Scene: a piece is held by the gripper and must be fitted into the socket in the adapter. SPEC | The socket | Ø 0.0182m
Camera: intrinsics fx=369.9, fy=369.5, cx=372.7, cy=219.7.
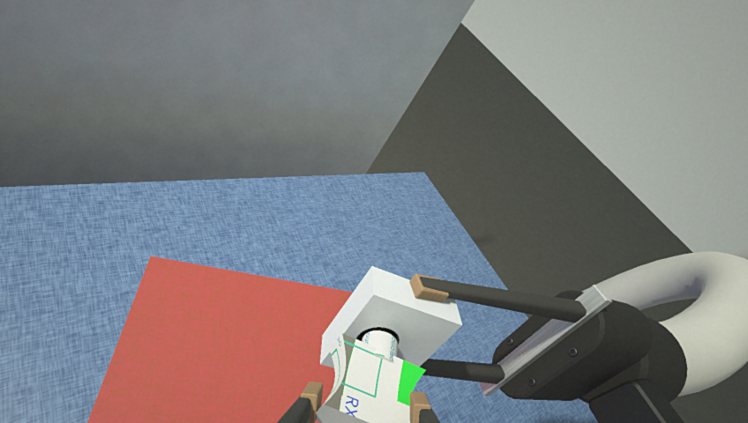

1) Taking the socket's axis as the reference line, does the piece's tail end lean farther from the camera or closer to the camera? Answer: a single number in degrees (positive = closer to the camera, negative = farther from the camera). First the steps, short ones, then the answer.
Tip at [380, 341]
30 mm back along its center line: [369, 408]
If it were straight, that would be at [384, 408]
The difference has a component of 0.6 px farther from the camera
At about 1.34 px/mm, that's 0.6 / 1.34 = 0.4 mm
Its tail end leans asin(0.4 / 30) = 1° that way, so its tip points closer to the camera
Answer: -1
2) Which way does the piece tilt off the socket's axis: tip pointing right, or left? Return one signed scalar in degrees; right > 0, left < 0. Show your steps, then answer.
Tip at [380, 341]
30 mm back along its center line: [369, 408]
If it were straight, that would be at [384, 408]
The difference has a component of 14.7 px left
At about 2.64 px/mm, that's 14.7 / 2.64 = 5.6 mm
Its tail end leans asin(5.6 / 30) = 11° that way, so its tip points right
Answer: 11
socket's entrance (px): [377, 341]
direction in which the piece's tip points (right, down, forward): [0.15, -0.60, 0.79]
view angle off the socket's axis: 54 deg
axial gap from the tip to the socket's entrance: 1.5 mm
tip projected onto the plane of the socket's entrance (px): [379, 338]
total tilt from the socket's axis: 11 deg
